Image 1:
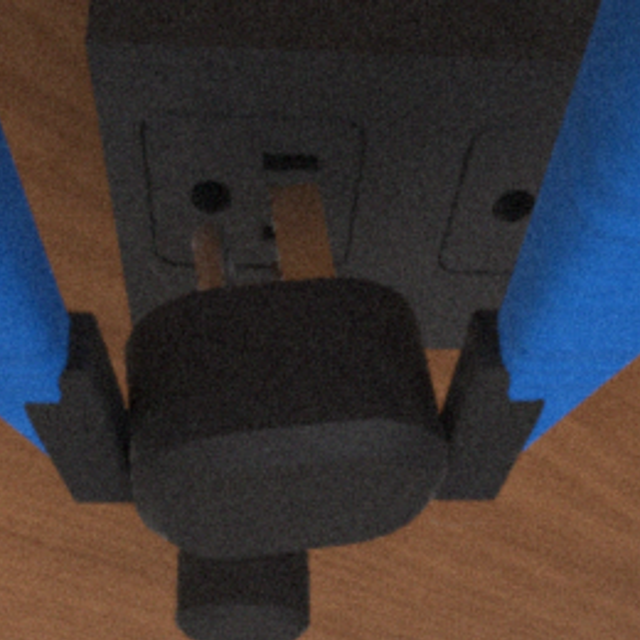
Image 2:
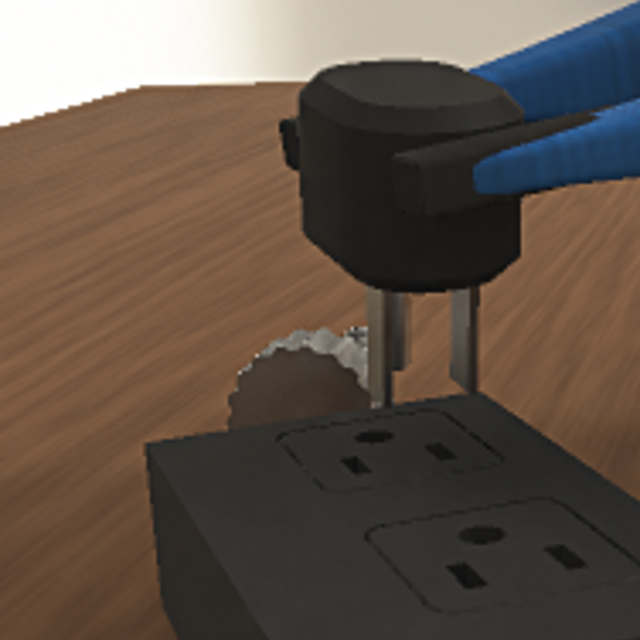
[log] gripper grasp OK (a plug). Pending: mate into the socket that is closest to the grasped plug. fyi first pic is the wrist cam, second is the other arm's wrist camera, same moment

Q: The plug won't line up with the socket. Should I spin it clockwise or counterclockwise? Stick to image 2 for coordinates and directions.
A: Spin it 3° clockwise.
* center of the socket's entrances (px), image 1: [253, 198]
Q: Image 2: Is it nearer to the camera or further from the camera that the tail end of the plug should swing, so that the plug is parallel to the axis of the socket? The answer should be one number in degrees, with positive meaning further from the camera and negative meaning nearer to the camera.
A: +6
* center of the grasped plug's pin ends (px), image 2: [408, 380]
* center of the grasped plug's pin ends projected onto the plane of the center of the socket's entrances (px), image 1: [254, 176]
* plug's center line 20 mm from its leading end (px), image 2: [408, 247]
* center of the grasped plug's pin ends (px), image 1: [254, 230]
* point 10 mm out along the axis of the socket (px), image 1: [252, 253]
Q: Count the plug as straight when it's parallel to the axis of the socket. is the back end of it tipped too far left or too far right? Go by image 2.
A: right
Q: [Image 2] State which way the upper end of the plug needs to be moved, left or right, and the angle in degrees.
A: Left, 3 degrees
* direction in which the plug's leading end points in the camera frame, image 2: [0.01, 0.92, 0.40]
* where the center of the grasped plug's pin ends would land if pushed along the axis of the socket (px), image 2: [412, 444]
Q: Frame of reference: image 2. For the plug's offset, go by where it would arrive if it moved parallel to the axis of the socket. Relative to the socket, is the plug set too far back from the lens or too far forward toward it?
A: Too far back from the lens, 1.1 mm.
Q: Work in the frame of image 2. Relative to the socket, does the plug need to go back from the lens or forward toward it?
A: Forward toward the lens, 1.1 mm.
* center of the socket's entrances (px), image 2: [387, 448]
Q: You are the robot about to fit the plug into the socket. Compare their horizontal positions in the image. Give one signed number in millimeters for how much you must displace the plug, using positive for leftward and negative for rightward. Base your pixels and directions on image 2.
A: +3.7 mm
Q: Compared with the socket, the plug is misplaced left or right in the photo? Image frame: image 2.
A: Right
